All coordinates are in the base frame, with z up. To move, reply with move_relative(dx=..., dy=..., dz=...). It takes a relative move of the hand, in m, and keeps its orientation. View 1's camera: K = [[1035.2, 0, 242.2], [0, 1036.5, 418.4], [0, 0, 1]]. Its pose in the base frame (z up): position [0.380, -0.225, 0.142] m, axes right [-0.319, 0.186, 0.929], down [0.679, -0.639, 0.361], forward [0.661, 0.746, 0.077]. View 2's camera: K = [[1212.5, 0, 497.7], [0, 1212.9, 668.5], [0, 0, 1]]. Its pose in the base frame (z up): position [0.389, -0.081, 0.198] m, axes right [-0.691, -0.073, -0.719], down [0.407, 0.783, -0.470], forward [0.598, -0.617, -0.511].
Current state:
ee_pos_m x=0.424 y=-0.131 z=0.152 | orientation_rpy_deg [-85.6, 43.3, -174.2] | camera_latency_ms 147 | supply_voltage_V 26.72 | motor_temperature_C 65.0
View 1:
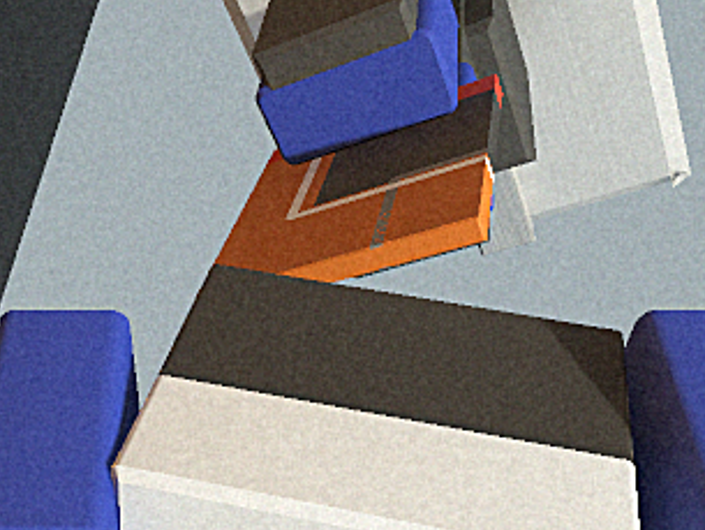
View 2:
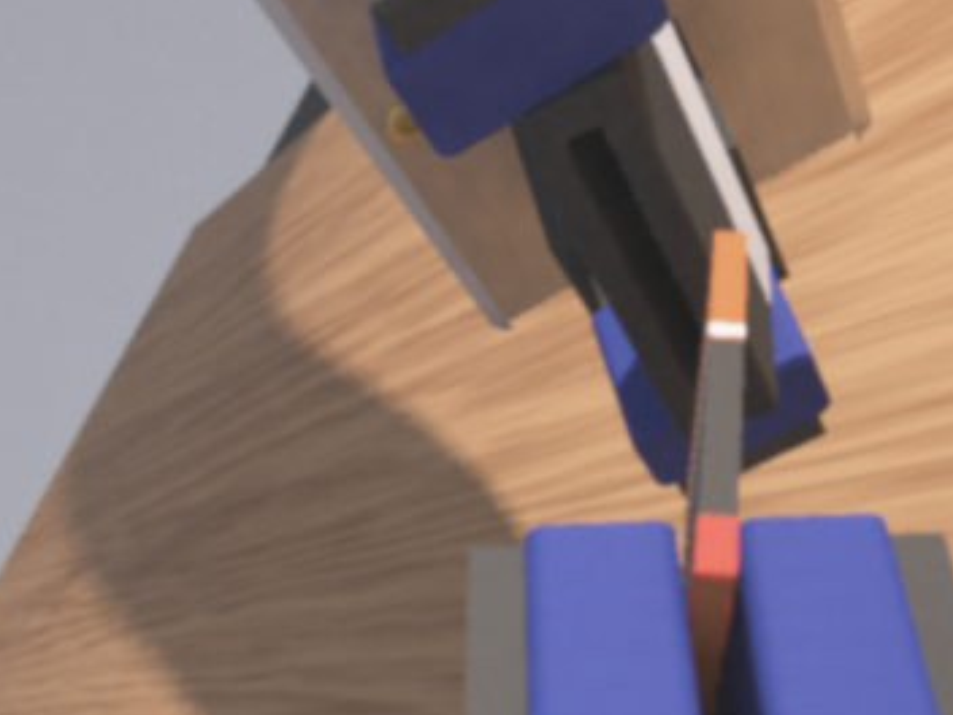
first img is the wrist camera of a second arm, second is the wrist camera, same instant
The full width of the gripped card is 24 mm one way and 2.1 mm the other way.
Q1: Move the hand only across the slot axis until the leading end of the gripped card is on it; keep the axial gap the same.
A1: move_relative(dx=0.000, dy=0.000, dz=0.007)
